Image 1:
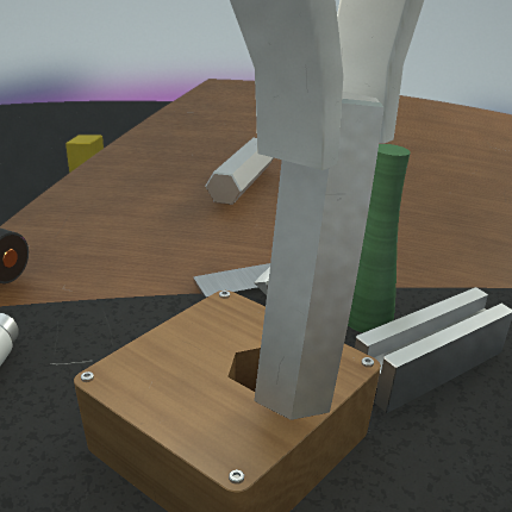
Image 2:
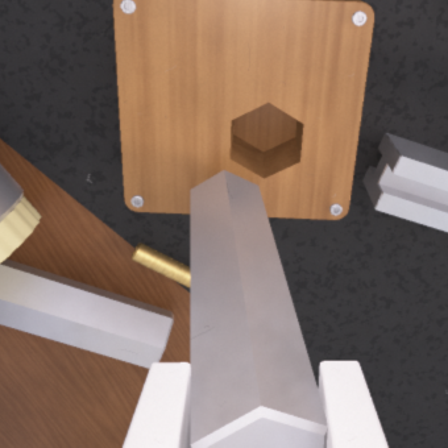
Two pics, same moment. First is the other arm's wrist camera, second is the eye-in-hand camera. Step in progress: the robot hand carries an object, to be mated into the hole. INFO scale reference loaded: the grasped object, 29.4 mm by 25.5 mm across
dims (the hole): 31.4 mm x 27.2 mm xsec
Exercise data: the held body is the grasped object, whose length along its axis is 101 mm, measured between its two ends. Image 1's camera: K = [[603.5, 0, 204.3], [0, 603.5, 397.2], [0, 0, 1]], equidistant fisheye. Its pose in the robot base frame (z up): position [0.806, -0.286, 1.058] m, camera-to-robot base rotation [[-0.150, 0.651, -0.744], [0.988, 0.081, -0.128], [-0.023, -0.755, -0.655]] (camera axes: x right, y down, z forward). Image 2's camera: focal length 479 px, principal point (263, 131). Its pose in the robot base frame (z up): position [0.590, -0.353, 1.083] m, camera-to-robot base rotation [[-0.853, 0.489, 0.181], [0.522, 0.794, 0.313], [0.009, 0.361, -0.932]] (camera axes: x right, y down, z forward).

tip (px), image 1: (292, 397)
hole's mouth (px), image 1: (266, 368)
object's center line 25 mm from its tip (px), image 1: (303, 333)
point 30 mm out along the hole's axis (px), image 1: (269, 302)
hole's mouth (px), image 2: (266, 141)
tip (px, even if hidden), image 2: (224, 203)
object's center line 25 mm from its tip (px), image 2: (230, 240)
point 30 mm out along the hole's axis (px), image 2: (267, 177)
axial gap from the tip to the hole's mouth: 8.3 mm
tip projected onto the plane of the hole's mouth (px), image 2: (226, 193)
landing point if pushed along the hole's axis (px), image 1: (291, 414)
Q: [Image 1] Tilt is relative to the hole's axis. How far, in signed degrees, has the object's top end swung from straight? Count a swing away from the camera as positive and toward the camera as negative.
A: +6.7°
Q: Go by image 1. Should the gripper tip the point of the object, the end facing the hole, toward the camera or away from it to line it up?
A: Away from it
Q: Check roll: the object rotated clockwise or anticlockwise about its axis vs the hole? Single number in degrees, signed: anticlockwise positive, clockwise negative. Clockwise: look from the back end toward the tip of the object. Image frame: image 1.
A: +2.8
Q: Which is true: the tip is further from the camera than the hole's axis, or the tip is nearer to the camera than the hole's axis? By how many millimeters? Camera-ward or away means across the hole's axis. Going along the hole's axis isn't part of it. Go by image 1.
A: 25.1 mm nearer
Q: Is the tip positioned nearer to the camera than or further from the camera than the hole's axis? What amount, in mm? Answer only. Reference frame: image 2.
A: 23.0 mm further
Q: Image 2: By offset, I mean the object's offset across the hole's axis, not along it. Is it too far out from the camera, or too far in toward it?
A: Too far out from the camera, 23.0 mm.
